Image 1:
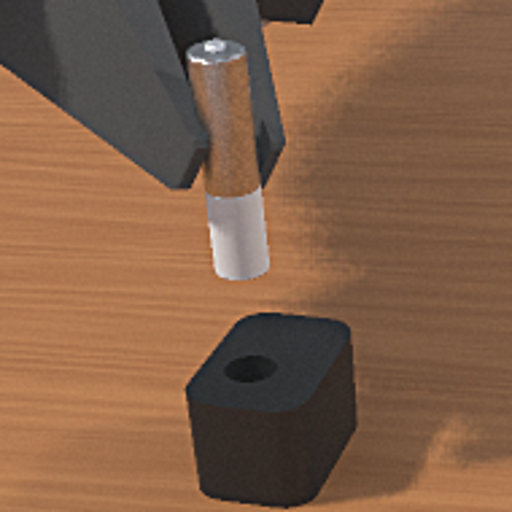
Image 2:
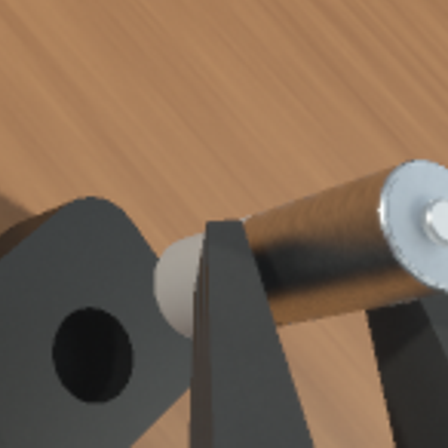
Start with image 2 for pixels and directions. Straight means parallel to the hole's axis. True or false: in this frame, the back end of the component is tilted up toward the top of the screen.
True
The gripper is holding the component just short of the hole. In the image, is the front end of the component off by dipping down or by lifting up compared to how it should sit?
down
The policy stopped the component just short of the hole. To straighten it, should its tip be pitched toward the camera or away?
Its tip should be pitched away from the camera.
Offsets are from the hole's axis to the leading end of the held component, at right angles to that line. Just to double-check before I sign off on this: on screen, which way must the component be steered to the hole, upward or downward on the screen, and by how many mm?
Downward, 5.2 mm
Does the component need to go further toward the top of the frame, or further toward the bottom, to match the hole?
Further toward the bottom
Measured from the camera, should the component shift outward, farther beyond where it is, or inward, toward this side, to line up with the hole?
Inward
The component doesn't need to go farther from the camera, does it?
No, it doesn't.
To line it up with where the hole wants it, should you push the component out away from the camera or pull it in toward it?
Pull in
